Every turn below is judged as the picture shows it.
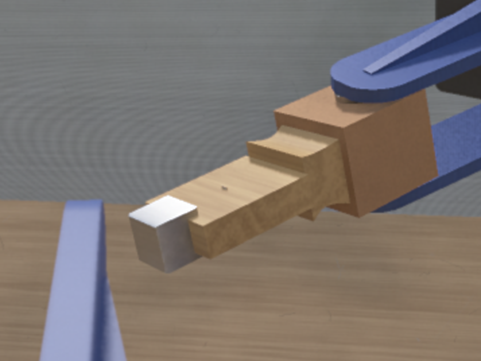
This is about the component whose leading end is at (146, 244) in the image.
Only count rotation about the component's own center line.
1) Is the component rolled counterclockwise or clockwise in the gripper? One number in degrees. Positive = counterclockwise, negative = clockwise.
11
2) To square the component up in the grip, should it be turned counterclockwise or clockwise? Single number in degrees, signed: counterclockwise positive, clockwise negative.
-11
